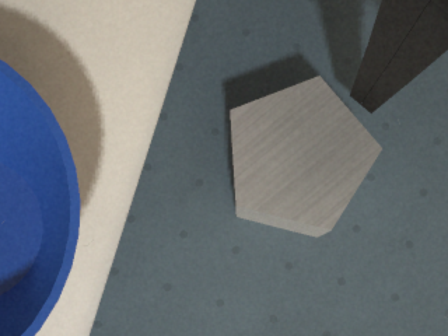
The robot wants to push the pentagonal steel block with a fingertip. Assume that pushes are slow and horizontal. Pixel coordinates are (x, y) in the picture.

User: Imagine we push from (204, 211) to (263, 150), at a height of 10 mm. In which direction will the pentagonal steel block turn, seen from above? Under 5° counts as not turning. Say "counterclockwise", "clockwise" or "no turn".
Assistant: clockwise
